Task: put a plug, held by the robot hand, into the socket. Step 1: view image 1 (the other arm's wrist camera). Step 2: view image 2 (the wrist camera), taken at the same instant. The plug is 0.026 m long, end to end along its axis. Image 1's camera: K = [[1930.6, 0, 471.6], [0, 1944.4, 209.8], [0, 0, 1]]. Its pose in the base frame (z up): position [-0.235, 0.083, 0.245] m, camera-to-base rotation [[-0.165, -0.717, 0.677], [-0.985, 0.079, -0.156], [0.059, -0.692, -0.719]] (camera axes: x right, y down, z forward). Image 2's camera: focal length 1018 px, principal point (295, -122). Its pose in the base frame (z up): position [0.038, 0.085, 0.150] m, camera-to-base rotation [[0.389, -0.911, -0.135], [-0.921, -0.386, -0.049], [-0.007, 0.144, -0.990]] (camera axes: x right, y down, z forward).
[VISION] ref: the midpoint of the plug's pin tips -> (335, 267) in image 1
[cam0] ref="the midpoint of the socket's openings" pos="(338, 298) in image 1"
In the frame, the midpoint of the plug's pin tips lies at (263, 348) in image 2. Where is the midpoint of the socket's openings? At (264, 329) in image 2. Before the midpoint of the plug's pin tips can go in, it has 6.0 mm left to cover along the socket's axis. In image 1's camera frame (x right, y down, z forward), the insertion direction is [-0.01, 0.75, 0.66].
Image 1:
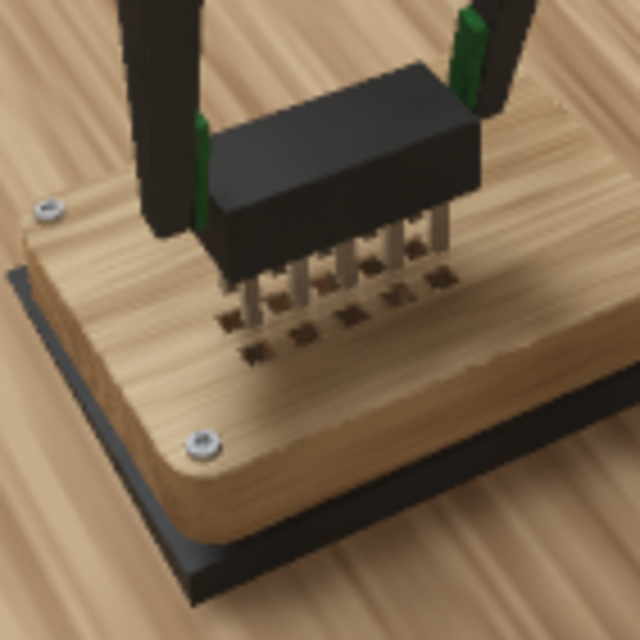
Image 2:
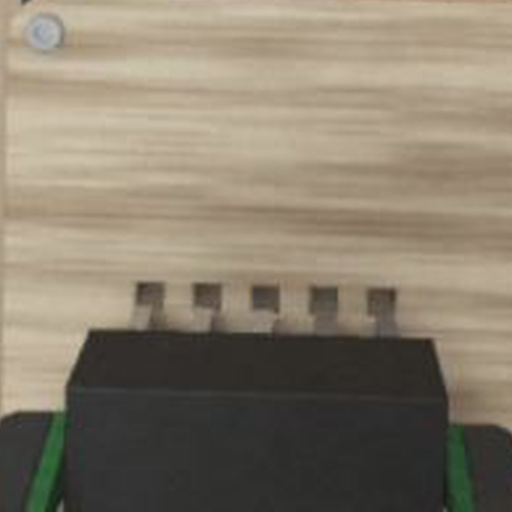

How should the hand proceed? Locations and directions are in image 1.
It's lined up and straight, so guide it straight in.

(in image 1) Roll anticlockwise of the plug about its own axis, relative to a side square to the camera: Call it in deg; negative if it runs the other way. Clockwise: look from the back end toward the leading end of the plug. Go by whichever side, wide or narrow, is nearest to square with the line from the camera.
25.8
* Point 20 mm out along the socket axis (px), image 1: (333, 199)
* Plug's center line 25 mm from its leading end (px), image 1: (328, 139)
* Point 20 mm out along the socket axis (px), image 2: (259, 411)
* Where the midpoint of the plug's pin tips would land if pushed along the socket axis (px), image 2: (264, 326)
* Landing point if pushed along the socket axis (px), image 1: (337, 296)
